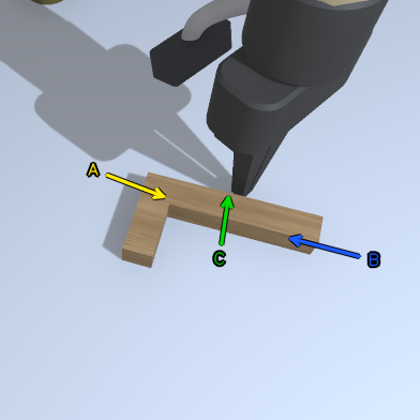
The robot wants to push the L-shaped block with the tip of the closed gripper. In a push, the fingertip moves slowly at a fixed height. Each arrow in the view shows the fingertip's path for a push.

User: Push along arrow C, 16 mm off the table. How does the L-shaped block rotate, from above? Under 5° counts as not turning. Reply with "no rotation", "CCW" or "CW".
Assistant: CCW
